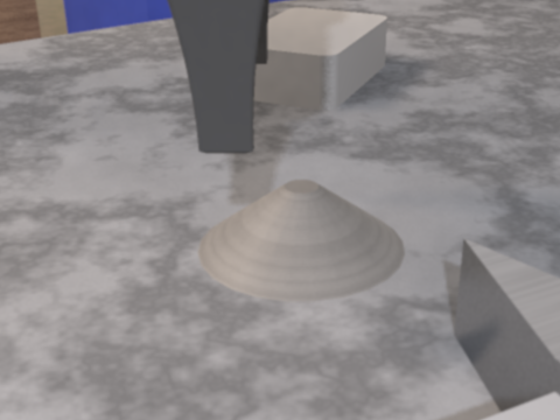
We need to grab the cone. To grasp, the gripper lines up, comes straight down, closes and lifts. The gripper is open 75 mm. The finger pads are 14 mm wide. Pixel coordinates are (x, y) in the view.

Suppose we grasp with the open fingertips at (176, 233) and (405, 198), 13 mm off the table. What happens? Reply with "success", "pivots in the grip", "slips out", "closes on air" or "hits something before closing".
slips out
